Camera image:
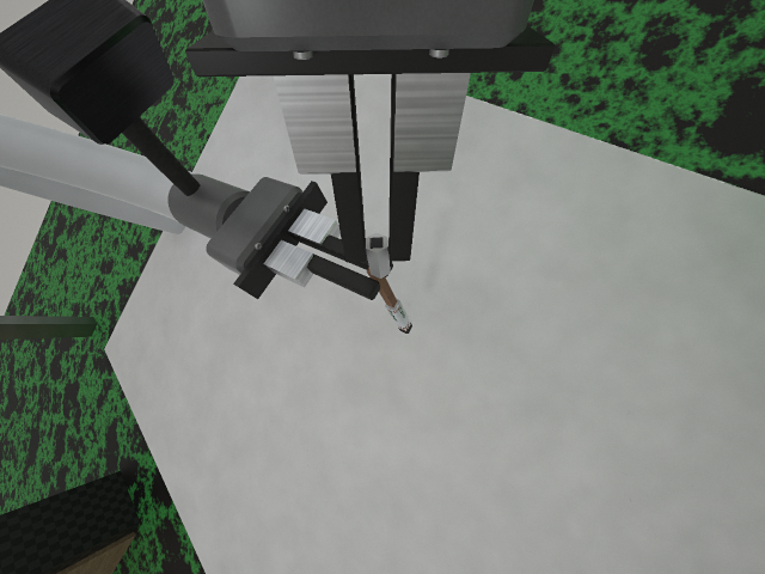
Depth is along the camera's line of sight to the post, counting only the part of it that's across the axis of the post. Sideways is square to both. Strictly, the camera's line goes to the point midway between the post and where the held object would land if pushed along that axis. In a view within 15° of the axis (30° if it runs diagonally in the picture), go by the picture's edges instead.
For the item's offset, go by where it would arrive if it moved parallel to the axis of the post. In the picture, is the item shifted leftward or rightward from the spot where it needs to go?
It's shifted rightward.
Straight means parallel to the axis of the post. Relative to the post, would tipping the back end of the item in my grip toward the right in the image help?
No
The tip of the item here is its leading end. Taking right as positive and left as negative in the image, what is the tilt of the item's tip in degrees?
-10.0°
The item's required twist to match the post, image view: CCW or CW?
CW
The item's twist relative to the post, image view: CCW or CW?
CCW
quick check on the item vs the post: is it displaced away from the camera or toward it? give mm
toward the camera, 5.0 mm
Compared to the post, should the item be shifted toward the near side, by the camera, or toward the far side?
Toward the far side, 5.0 mm.
